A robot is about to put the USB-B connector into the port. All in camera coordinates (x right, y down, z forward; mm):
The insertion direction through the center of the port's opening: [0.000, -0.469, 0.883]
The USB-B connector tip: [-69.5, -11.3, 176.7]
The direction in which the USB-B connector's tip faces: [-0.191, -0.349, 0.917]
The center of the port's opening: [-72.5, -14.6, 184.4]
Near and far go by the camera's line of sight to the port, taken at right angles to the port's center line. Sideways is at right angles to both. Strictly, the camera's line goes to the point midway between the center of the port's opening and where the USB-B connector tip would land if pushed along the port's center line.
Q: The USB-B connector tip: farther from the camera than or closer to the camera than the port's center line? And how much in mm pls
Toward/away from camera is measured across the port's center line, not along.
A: 2.6 mm closer

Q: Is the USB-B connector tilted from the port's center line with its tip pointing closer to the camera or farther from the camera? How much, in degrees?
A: 12.8° farther

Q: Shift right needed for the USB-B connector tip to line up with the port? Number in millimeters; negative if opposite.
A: -1.7

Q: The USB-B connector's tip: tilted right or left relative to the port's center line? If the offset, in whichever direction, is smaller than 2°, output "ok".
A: Left
